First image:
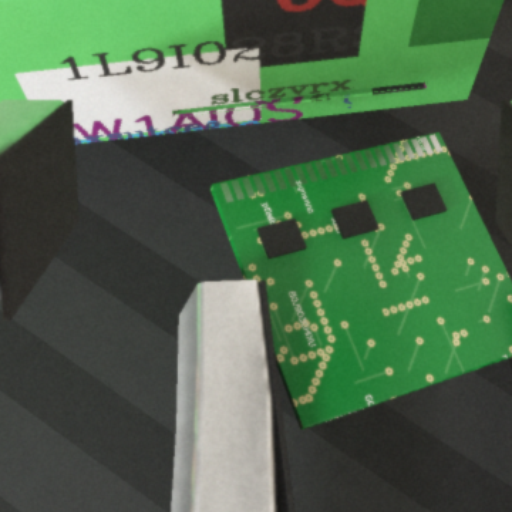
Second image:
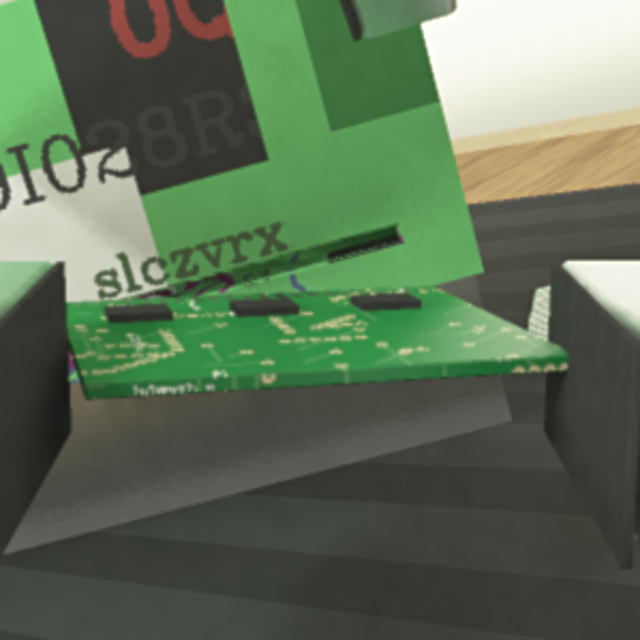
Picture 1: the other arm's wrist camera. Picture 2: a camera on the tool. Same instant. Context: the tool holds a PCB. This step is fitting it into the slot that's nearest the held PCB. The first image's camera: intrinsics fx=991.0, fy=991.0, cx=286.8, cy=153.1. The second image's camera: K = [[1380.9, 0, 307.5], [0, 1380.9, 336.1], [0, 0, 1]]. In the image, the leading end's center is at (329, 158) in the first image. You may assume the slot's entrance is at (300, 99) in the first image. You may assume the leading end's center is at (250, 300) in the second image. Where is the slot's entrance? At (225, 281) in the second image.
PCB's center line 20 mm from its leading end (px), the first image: (373, 258)
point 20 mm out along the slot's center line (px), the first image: (316, 200)
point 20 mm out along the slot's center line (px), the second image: (215, 316)
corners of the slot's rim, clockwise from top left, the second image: (51, 320), (397, 225), (401, 241), (56, 335)
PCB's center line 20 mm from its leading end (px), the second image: (285, 330)
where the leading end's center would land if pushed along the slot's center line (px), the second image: (253, 279)
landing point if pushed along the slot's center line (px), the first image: (320, 99)
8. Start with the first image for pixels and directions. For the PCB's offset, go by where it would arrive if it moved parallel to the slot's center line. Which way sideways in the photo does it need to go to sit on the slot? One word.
left
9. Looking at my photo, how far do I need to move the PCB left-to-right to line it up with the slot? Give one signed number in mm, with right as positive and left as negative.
-3.5 mm
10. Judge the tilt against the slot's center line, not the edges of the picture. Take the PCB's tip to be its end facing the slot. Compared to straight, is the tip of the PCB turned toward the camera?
Yes
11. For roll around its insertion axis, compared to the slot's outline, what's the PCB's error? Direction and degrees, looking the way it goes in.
Clockwise 15°
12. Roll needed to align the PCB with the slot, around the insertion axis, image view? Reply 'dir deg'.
ccw 15
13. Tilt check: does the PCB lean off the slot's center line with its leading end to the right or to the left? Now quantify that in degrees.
13° left
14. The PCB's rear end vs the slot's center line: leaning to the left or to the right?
right
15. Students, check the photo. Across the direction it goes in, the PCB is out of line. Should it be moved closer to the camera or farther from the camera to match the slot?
Closer
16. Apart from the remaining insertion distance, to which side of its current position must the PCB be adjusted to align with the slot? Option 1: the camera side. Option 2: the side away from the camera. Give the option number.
1
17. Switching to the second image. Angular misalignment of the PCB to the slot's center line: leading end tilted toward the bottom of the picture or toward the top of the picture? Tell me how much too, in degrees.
3° down
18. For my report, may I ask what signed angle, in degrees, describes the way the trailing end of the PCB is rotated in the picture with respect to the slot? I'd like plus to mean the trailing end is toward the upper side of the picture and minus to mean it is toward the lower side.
+3°
